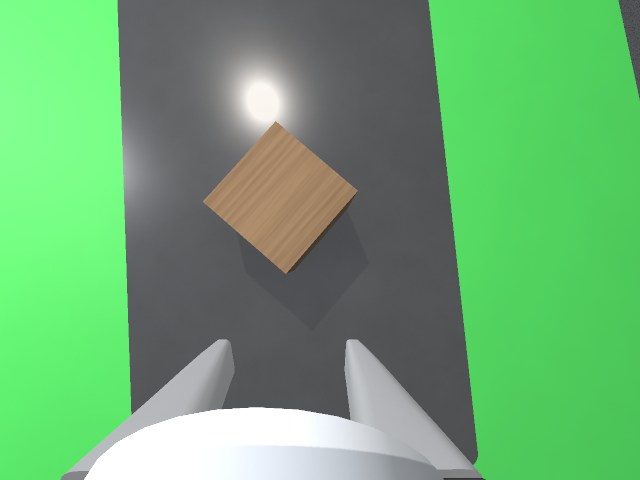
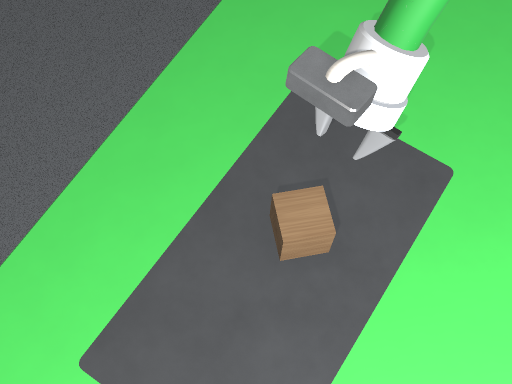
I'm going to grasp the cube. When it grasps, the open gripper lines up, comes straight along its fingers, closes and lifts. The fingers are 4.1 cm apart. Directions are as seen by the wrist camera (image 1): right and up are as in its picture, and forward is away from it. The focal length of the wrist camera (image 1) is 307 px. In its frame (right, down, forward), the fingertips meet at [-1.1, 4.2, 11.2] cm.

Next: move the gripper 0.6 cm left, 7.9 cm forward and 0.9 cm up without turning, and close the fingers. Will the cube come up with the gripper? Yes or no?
No

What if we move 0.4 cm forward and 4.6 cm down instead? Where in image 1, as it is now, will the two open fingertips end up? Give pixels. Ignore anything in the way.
[235, 472] and [344, 471]

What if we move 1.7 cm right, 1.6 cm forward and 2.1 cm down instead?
[283, 390] and [381, 390]

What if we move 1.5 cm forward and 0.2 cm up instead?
[242, 336] and [342, 336]

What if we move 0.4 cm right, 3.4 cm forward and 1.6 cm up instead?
[260, 295] and [347, 295]
